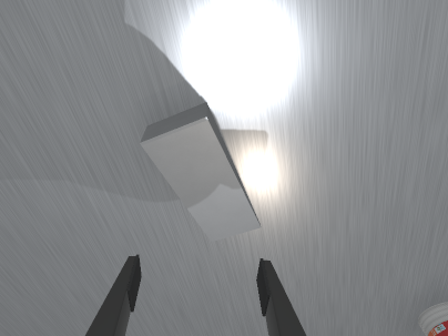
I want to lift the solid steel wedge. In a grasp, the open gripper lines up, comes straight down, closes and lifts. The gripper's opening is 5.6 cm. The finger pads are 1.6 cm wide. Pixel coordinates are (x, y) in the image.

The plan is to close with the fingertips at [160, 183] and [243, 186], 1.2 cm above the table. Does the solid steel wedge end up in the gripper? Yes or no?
No
